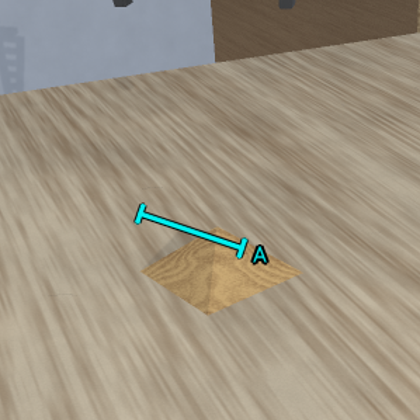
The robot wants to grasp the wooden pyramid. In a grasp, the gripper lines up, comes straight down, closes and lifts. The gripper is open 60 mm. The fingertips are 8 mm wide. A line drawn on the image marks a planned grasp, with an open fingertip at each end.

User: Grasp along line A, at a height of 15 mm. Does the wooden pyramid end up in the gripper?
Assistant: No.
